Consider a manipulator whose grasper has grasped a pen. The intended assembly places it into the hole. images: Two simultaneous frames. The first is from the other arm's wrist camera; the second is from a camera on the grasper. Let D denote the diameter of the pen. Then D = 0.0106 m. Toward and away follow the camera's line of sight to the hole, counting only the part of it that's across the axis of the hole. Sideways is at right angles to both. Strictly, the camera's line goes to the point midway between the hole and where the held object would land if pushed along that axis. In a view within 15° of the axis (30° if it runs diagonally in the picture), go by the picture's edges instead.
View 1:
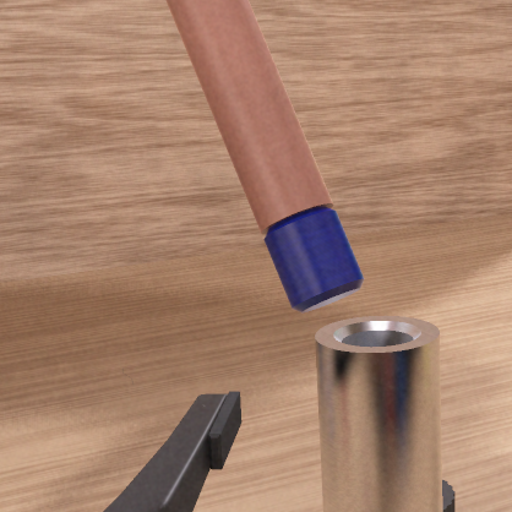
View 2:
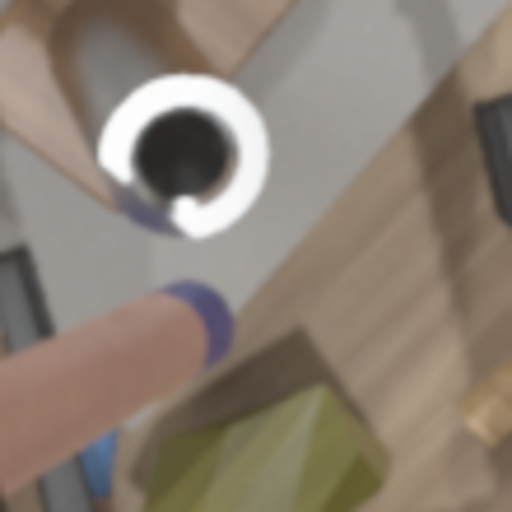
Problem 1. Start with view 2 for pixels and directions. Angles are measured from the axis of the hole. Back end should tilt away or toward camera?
away

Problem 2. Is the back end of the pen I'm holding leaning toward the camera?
Yes.

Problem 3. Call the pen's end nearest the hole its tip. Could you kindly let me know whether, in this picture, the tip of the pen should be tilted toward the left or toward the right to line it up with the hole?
The tip should be tilted toward the left.

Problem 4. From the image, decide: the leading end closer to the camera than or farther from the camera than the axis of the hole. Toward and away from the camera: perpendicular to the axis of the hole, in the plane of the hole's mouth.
farther

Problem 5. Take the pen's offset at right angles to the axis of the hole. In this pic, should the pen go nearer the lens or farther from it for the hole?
Nearer
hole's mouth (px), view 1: (377, 333)
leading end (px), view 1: (331, 300)
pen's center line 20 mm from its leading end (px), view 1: (275, 166)
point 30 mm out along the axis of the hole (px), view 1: (371, 137)
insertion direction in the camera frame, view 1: [0.02, 0.97, 0.24]
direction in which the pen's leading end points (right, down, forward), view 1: [0.39, 0.92, -0.07]
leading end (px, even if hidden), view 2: (191, 325)
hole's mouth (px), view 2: (184, 158)
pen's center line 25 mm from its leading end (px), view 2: (123, 361)
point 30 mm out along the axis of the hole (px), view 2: (233, 235)
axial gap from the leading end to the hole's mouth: 9.8 mm
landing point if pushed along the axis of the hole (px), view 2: (177, 297)
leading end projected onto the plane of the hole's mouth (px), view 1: (334, 368)

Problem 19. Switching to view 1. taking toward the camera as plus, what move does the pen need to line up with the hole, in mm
-15.7 mm

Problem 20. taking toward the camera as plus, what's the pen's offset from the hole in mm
+15.7 mm

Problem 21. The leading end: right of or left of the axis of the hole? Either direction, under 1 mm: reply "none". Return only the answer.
left

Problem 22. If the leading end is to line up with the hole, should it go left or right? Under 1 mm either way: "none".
right
